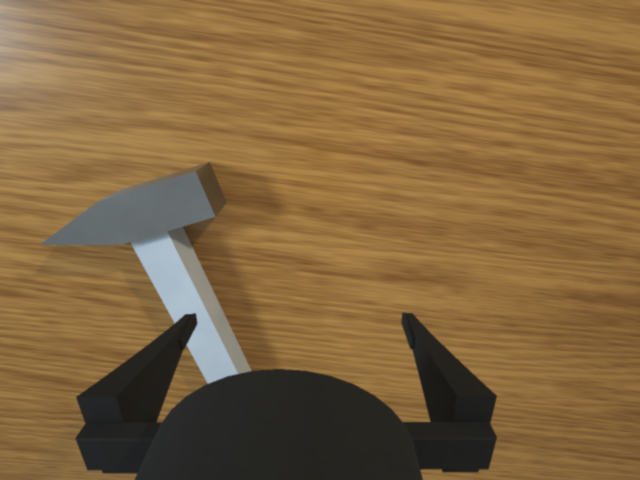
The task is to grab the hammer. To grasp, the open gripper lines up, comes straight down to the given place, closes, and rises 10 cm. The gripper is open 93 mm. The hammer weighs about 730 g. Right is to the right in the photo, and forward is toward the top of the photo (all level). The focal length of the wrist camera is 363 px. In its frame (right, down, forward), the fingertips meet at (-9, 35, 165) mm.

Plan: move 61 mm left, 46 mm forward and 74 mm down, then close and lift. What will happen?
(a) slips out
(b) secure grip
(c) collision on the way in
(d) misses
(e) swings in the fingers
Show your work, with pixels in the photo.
Open fingertips: (123, 179) and (279, 178)
Their height above the table: 34 mm
Way in: clear.
Between the pads: nothing. They close 4 mm short of it.
Answer: d
